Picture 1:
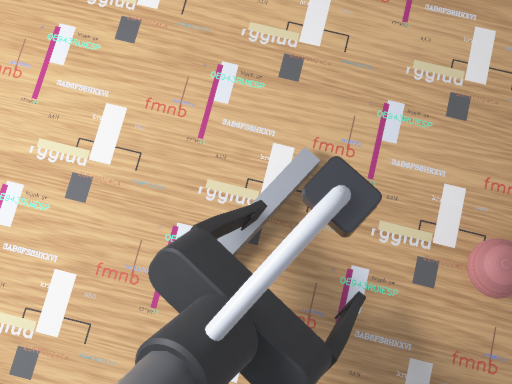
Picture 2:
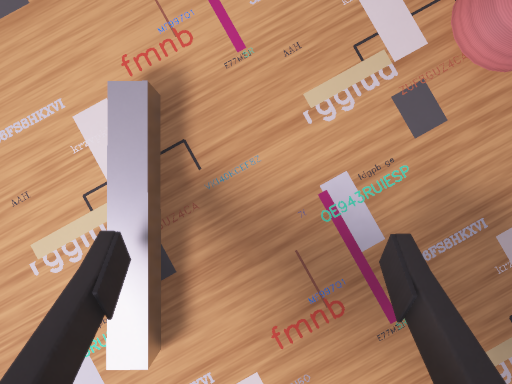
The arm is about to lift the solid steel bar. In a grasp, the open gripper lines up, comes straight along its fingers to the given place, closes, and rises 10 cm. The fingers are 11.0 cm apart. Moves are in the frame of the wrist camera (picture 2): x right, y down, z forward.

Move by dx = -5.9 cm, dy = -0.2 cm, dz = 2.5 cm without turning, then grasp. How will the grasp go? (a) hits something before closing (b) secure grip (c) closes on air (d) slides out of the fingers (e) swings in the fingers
b

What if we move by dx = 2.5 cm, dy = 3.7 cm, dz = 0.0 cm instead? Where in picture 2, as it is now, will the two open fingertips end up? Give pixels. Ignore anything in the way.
(184, 331) and (442, 334)

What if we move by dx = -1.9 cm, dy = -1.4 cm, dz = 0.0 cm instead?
(81, 212) and (339, 214)

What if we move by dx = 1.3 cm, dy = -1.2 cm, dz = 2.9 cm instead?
(173, 214) and (388, 216)

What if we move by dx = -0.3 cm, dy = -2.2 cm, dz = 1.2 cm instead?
(130, 193) and (369, 195)

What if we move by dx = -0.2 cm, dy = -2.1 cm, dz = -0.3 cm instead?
(118, 196) and (381, 199)

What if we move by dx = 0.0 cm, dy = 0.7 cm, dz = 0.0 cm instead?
(126, 261) and (384, 264)
